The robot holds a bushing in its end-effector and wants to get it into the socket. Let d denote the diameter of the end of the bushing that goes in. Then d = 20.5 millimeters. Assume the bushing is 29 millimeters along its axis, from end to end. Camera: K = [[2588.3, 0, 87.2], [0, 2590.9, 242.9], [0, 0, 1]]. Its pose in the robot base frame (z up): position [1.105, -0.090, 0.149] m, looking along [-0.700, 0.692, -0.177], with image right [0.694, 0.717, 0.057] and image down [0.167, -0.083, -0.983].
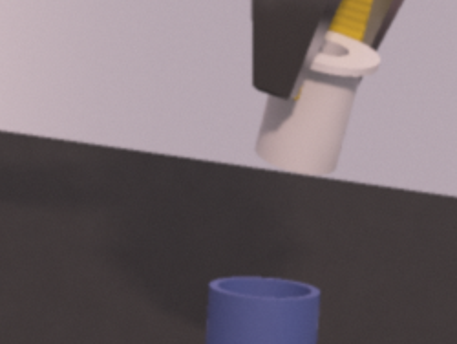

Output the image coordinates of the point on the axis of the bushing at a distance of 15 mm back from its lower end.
(310, 101)

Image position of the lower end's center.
(295, 157)

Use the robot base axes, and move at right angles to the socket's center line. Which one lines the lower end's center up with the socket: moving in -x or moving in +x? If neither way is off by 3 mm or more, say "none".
none

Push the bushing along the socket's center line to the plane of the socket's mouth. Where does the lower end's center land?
(286, 287)

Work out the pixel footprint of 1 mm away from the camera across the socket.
0.8

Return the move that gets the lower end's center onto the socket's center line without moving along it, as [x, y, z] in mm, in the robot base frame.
[-2.2, -5.4, 0.0]

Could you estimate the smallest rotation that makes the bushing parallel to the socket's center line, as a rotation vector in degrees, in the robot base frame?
[-2, -15, 0]

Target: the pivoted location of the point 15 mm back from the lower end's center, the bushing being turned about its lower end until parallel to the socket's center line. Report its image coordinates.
(299, 96)

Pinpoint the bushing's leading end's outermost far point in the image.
(297, 144)

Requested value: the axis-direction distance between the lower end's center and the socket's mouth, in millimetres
32 mm

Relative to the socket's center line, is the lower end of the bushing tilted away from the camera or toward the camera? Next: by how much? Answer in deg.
Away, 12 degrees

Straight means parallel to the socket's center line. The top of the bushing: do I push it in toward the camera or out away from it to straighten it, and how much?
Out away from the camera, 12 degrees

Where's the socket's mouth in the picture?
(264, 288)

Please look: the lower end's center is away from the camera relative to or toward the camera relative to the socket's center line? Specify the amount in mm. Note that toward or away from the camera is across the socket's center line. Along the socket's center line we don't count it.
Unclear from this view: probably between 5 mm toward and 6 mm away. I'd look again from closer, or from another side.

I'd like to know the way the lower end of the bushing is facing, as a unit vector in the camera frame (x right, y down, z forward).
[-0.21, 0.90, 0.38]

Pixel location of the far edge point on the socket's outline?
(265, 279)

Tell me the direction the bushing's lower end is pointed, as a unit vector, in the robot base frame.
[-0.26, 0.04, -0.96]
